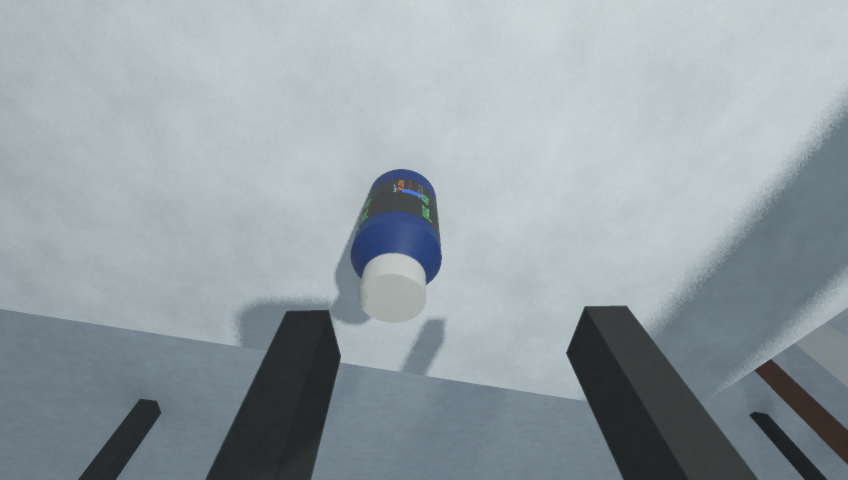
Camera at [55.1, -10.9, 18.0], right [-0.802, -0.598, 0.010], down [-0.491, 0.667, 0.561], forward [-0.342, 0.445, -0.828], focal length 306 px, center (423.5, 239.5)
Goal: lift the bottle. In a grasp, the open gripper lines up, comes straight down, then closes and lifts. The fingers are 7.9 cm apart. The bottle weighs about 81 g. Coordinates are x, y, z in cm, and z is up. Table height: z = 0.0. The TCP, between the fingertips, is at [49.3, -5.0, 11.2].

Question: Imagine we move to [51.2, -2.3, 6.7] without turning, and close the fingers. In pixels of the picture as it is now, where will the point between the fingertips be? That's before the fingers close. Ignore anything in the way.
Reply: [379, 269]

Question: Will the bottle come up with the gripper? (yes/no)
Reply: yes

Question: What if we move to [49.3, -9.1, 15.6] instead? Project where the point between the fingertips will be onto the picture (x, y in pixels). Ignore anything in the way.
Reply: [651, 415]

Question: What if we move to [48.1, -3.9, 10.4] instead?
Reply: [460, 341]

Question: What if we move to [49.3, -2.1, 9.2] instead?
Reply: [406, 329]
